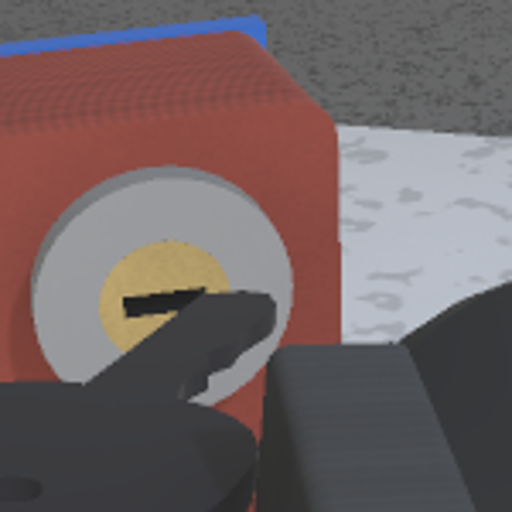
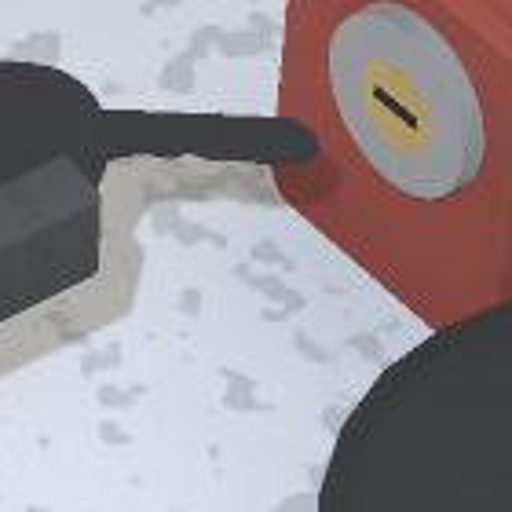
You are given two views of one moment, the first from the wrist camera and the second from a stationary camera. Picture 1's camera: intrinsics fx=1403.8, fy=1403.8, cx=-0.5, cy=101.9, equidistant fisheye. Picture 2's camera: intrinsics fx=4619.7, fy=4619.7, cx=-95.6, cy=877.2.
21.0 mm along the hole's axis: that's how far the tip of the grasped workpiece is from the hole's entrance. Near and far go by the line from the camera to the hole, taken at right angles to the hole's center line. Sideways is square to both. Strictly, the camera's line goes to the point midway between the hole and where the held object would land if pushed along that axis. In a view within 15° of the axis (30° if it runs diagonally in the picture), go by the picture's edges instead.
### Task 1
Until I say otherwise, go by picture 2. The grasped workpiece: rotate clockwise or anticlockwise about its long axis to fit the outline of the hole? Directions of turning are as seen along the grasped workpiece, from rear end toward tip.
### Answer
Anticlockwise

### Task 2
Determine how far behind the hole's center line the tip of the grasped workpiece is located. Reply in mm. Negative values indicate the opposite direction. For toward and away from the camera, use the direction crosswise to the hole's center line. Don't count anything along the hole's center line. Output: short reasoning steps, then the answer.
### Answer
Picture 2: tip at (316, 146), hole at (395, 107)
Picture 1: tip at (255, 302), hole at (165, 302)
Let g be the gap along the axis, d the offset away from picture 2's camera, and s the offset downward in picture 2
s ≈ -0.7 mm
In picture 2 it looks 12.5 mm out along the axis: 0.85 g + 0.52 d = 12.5
In picture 1 it looks 8.0 mm across the axis (right is positive): -0.8 d + 0.6 s = 8.0
Solving: g = 21.1 mm, d = -10.5 mm
Final answer: -10.5

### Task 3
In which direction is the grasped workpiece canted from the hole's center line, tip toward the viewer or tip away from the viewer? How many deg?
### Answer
10° toward

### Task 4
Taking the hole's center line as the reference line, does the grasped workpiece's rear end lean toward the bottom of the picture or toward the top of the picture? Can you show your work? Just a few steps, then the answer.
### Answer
Tip at (316, 146)
30 mm back along its center line: (113, 137)
If it were straight, that would be at (154, 238)
The difference has a component of 108.8 px toward the top of the picture
At about 7.12 px/mm, that's 108.8 / 7.12 = 15.3 mm
Its rear end leans asin(15.3 / 30) = 31° that way, so its tip points toward the bottom of the picture
Final answer: Up
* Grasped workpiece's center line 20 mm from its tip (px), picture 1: (184, 365)
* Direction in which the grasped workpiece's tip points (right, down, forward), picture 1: [0.46, -0.13, 0.88]
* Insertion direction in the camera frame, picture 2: [0.79, -0.49, 0.37]
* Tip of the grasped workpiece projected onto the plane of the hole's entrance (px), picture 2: (426, 83)
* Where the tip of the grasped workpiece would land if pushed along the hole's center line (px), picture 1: (210, 223)

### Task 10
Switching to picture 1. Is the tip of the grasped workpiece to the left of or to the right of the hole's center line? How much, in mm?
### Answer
8.4 mm right
